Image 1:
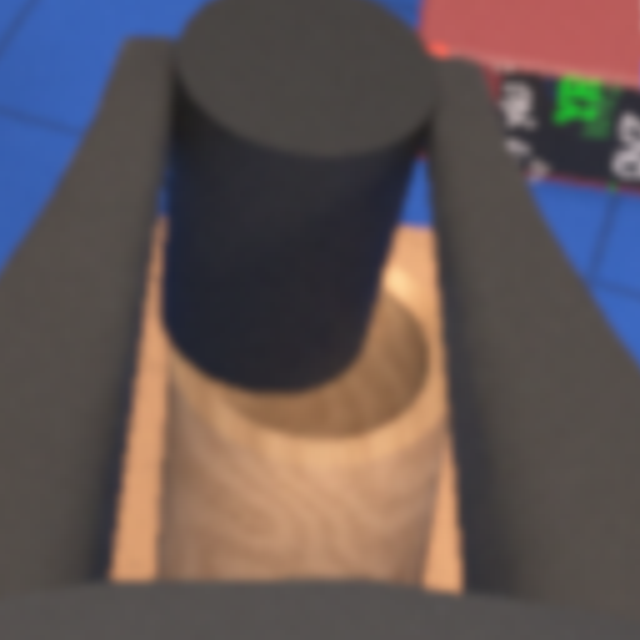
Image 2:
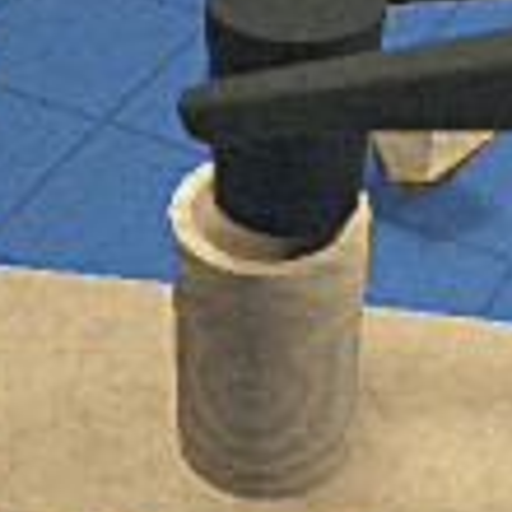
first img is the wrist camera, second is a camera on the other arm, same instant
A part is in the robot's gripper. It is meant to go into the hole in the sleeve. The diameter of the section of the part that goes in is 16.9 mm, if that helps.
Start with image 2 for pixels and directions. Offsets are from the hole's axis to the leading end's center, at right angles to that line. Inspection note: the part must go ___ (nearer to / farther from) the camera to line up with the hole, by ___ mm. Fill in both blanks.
Farther from, 4.6 mm

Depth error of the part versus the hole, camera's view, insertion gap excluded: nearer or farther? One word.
nearer

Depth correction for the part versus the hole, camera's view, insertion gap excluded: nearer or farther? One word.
farther

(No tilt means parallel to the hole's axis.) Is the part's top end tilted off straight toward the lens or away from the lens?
Away from the lens, 3 degrees.

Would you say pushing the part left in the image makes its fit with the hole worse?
No
